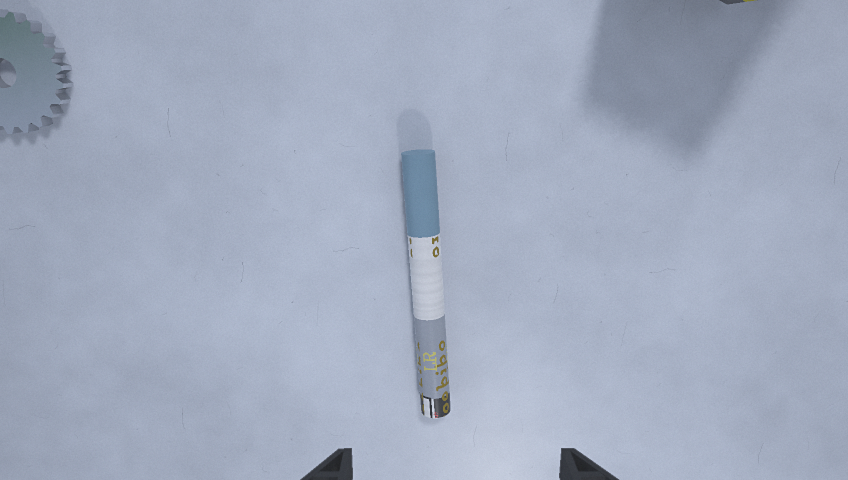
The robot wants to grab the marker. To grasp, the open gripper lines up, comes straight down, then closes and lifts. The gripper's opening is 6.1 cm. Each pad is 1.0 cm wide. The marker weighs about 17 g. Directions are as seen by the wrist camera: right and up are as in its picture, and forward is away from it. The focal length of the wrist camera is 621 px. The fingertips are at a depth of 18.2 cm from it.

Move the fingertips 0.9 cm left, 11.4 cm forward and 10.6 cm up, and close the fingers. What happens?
It's held firmly, and lifts cleanly.

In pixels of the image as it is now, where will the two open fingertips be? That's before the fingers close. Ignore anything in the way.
[361, 154] and [489, 154]

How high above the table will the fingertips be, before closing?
0.6 cm

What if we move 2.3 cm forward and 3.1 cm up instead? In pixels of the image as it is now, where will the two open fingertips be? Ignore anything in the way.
[360, 344] and [545, 344]

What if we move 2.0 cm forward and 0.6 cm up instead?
[359, 423] and [546, 423]

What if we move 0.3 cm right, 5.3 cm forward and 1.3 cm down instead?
[375, 446] and [536, 446]

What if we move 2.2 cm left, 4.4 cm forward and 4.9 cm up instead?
[307, 284] and [474, 284]
